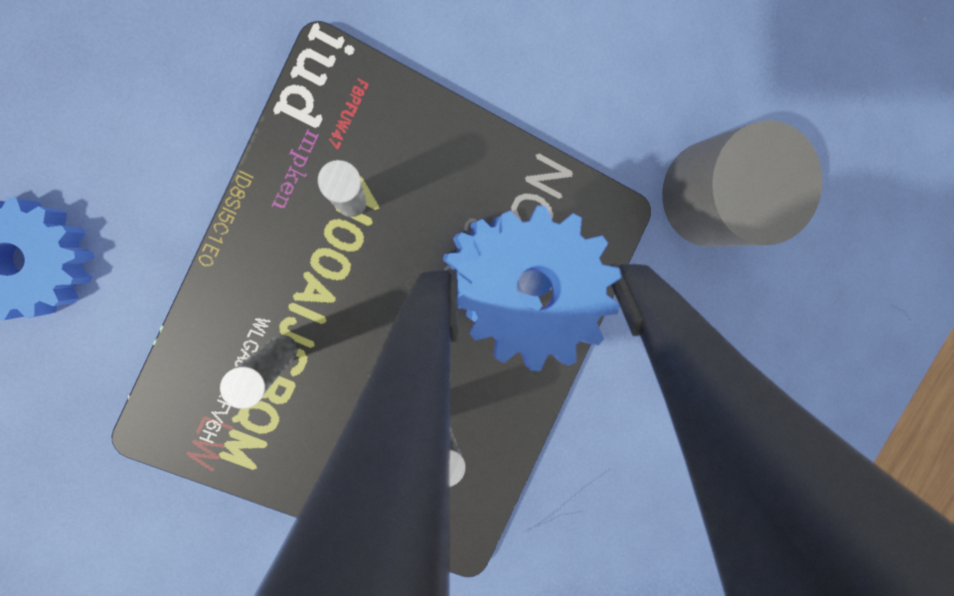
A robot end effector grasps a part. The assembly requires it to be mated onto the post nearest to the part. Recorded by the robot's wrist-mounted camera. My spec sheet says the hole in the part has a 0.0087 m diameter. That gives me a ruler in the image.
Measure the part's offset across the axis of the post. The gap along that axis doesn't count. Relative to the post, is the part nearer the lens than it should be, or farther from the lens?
Nearer
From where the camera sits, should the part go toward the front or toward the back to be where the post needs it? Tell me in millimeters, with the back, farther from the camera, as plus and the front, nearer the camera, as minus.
+2 mm
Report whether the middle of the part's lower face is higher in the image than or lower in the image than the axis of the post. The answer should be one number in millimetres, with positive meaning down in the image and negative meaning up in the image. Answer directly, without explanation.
3
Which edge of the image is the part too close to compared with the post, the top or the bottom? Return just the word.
bottom
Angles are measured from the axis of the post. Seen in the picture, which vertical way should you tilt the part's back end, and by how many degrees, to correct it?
Down, 4.8°
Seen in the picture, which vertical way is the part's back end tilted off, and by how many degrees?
Up, 4.8°
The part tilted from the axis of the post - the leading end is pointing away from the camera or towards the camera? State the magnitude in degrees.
10.9° away
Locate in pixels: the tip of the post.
(536, 277)
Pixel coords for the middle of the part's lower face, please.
(533, 290)
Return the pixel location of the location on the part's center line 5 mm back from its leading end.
(535, 289)
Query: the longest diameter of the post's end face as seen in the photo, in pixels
38
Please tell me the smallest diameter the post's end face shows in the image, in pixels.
36
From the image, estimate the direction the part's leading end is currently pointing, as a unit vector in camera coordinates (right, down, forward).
[0.00, 0.04, 1.00]
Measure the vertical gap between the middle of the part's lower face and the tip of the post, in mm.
5
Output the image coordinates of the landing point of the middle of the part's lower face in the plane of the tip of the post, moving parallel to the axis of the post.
(526, 288)
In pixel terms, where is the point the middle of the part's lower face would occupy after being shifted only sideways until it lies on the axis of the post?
(543, 278)
